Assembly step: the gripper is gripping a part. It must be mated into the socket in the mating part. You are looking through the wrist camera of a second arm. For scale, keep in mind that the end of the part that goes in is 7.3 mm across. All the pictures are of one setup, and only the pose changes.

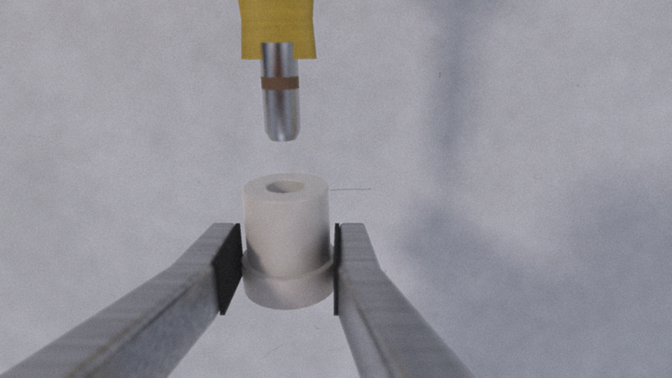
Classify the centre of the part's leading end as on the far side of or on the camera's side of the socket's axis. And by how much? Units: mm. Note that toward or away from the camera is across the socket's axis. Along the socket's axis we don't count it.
0.0 mm
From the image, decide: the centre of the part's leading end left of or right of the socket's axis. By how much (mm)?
0.0 mm
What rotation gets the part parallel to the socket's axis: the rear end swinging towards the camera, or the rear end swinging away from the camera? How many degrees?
0 degrees
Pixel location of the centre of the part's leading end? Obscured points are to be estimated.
[283, 138]
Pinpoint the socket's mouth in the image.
[285, 185]

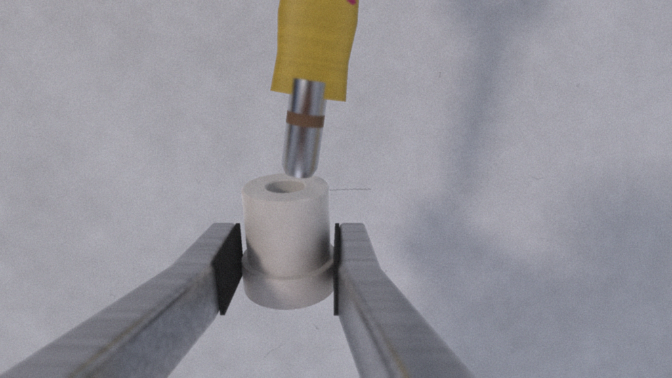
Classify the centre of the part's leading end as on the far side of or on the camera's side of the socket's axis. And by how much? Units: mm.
Camera's side, 4.3 mm
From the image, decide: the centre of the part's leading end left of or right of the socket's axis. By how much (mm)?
Right, 2.8 mm
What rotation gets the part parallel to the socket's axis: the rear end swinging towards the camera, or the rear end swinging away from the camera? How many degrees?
Towards, 2 degrees
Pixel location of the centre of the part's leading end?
[298, 174]
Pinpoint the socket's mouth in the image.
[285, 185]

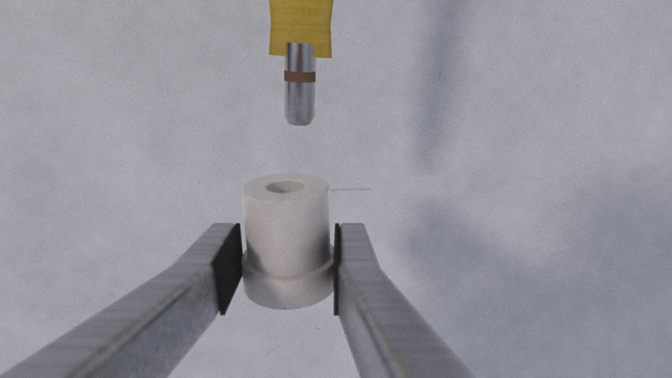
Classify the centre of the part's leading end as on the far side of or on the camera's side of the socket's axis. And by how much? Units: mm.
Far side, 16.5 mm
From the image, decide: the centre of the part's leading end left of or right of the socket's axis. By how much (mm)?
Right, 3.8 mm
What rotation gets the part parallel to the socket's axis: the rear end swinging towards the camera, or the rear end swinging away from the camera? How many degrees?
Away, 2 degrees
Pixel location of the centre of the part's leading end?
[299, 123]
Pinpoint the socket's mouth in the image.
[285, 185]

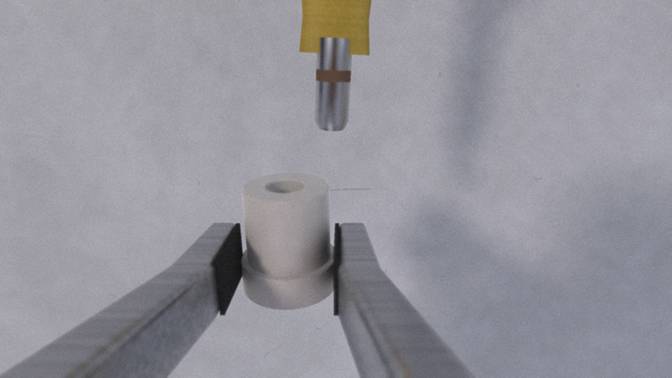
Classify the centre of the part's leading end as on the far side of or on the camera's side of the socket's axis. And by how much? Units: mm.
Far side, 5.3 mm
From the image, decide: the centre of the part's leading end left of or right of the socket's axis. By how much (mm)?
Right, 10.3 mm
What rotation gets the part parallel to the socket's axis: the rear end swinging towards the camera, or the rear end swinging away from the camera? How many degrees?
Towards, 1 degree
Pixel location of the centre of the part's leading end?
[331, 128]
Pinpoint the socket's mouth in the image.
[285, 185]

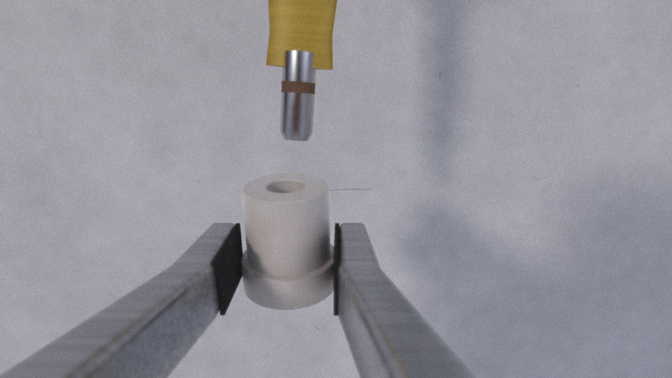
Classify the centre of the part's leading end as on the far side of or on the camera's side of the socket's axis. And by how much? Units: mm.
Far side, 7.0 mm
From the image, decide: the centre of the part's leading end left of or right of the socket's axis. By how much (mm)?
Right, 2.7 mm
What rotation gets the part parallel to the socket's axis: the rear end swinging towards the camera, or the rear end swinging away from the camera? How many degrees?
Towards, 8 degrees
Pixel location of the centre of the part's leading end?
[295, 139]
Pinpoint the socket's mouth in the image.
[285, 185]

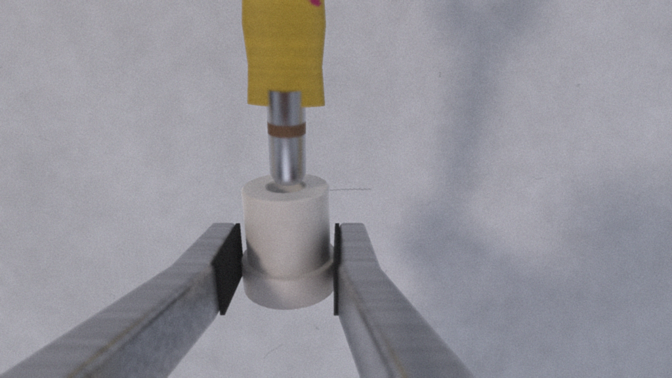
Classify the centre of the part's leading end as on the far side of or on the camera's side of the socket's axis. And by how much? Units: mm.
Camera's side, 3.8 mm
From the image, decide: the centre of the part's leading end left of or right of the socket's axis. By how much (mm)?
Right, 0.6 mm
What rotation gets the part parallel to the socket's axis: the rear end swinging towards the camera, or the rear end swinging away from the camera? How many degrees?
Away, 6 degrees
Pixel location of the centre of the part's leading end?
[288, 180]
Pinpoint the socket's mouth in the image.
[285, 185]

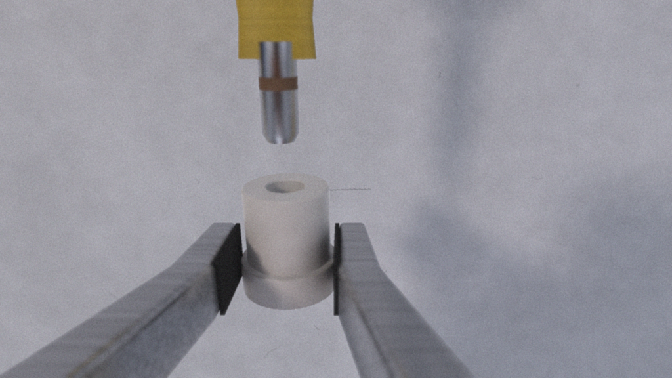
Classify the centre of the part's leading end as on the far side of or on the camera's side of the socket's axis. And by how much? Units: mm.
Camera's side, 2.6 mm
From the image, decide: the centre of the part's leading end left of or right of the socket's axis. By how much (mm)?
Left, 0.5 mm
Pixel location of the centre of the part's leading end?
[281, 140]
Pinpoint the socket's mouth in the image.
[285, 185]

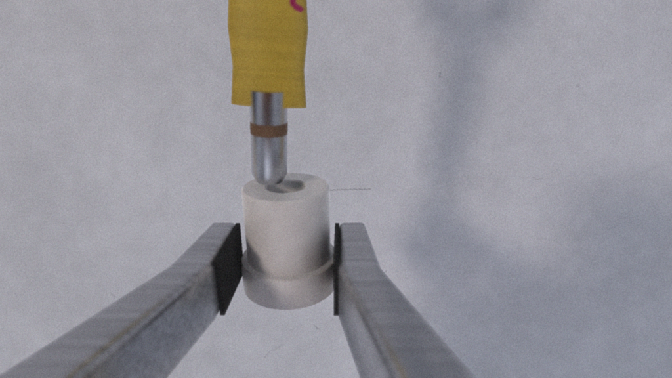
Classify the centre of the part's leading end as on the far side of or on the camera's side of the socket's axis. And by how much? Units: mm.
Camera's side, 1.4 mm
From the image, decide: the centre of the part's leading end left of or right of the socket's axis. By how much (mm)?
Left, 3.3 mm
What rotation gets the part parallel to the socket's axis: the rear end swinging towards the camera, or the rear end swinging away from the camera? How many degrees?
Away, 3 degrees
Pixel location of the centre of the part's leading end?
[269, 180]
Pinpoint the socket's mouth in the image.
[285, 185]
